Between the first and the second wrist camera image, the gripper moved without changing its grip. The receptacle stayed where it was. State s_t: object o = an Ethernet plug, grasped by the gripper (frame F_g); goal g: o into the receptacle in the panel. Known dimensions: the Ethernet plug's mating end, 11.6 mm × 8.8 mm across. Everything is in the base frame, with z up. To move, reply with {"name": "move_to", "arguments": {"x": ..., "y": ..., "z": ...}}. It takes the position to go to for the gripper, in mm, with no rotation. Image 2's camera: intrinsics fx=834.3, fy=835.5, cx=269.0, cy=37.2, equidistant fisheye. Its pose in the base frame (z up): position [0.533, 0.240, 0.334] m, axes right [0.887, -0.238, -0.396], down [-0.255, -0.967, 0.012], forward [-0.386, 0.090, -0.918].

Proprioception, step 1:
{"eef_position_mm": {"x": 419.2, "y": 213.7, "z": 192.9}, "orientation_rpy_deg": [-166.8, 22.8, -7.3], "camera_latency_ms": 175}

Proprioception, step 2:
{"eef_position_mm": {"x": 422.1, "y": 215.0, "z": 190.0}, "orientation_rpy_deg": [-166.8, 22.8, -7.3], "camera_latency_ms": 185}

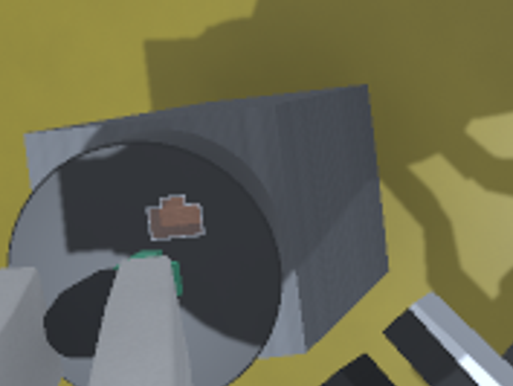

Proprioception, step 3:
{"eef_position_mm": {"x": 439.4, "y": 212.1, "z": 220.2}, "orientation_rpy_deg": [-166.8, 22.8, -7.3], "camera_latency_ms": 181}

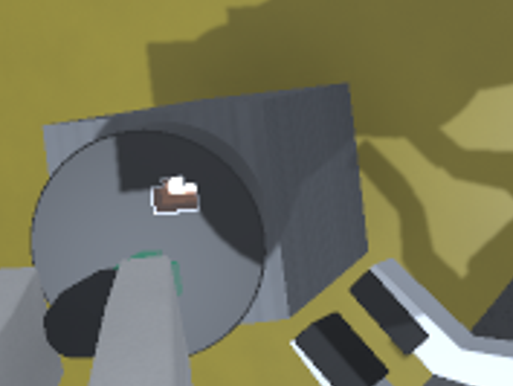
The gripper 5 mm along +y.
{"name": "move_to", "arguments": {"x": 439.4, "y": 217.1, "z": 220.2}}
